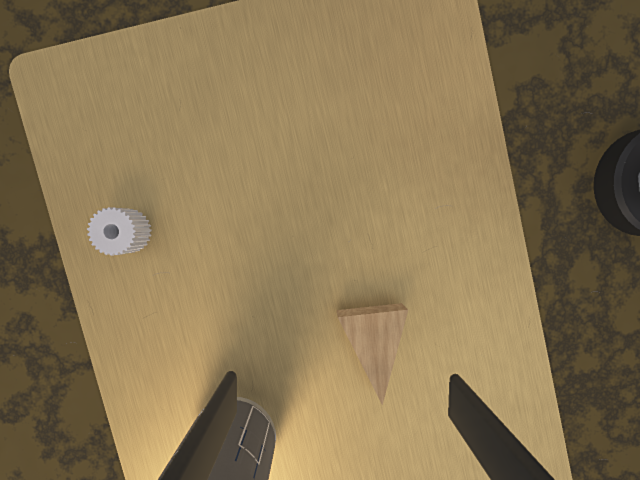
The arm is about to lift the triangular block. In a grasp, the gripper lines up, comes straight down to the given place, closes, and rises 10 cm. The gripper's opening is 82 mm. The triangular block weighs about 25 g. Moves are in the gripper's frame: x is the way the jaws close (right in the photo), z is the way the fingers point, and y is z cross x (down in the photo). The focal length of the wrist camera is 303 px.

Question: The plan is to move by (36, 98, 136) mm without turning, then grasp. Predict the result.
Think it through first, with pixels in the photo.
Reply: Open fingertips: (322, 415) and (417, 416)
Their height above the table: 5 mm
Way in: clear.
Between the pads: nothing. They close 9 mm to the side of it.
Answer: The fingers miss it, and close on air.
